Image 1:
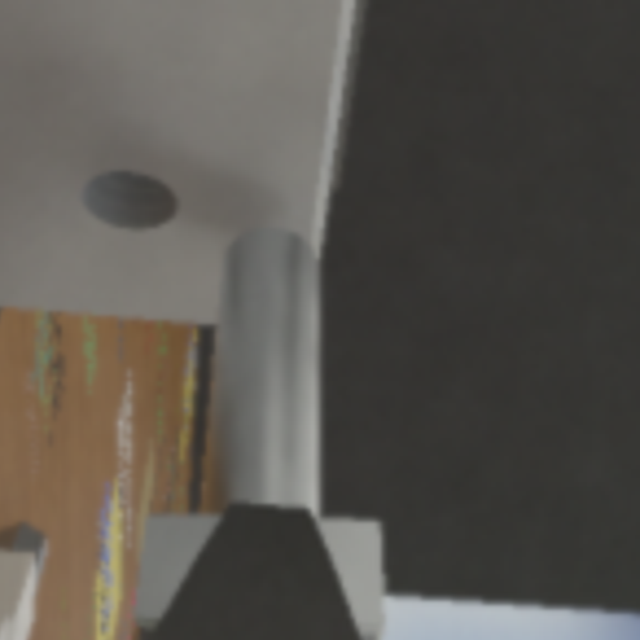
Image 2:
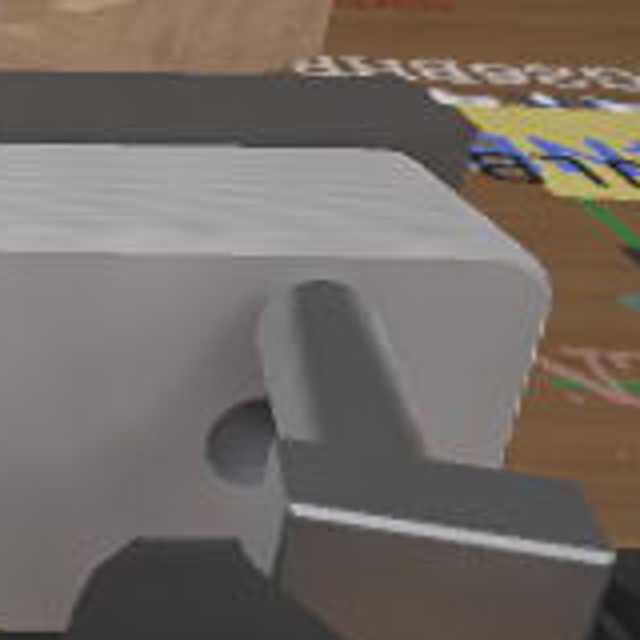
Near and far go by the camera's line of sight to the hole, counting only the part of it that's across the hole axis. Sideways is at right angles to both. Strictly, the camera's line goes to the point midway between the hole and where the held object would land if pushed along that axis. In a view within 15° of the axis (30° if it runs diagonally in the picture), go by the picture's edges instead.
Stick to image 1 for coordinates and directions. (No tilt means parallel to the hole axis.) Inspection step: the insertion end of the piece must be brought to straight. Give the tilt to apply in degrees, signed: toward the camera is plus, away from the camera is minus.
16°
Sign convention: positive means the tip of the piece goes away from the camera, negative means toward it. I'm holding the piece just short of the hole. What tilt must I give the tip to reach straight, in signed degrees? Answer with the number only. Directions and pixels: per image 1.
-16
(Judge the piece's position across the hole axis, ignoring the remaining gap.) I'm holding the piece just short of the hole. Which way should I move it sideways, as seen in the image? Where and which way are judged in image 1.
Left.
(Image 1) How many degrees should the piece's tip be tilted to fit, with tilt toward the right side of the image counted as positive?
2°
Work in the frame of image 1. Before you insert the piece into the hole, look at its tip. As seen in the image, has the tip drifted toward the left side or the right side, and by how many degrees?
The left side, 2 degrees
